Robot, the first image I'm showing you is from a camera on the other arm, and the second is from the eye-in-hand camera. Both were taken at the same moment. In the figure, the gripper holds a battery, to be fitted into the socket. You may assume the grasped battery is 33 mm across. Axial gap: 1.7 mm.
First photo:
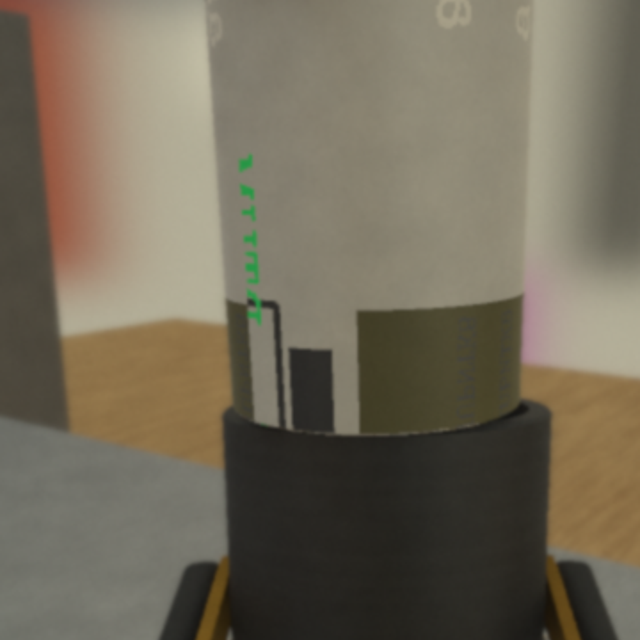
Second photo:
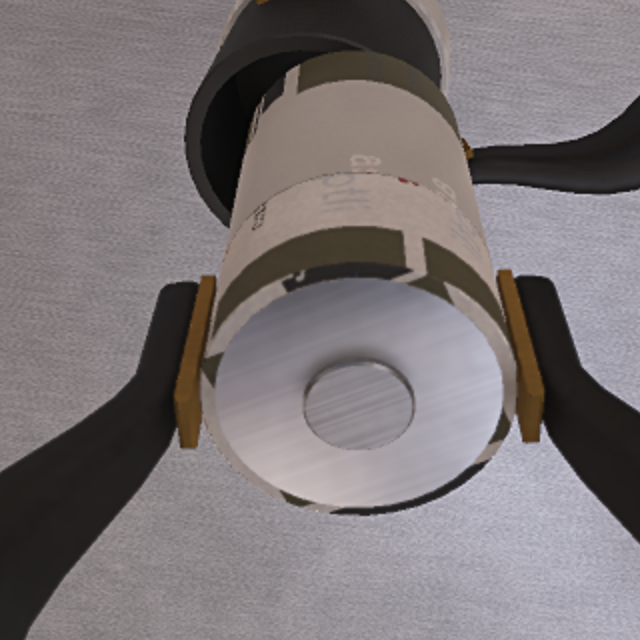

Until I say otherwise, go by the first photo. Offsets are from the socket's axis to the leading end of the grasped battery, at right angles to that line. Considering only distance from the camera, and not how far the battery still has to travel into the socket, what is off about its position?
It is too close to the camera
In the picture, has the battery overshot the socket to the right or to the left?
It has overshot to the left.
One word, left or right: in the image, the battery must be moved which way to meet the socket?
right
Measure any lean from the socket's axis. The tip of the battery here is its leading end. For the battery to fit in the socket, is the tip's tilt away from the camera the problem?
Yes
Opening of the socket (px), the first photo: [386, 406]
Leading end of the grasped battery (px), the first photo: [376, 400]
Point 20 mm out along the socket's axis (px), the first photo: [385, 239]
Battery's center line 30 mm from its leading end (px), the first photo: [371, 121]
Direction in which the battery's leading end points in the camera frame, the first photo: [0.02, 0.95, 0.32]
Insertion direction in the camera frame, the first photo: [0.01, 0.97, 0.22]
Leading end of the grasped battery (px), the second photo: [354, 151]
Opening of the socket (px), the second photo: [309, 155]
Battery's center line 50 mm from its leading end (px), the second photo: [357, 339]
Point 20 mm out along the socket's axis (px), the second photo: [292, 219]
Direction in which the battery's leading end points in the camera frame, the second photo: [0.00, -0.49, 0.87]
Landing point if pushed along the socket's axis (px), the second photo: [354, 146]
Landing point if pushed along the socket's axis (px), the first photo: [376, 414]
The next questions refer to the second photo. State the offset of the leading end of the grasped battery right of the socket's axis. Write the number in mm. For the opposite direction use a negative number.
6.6
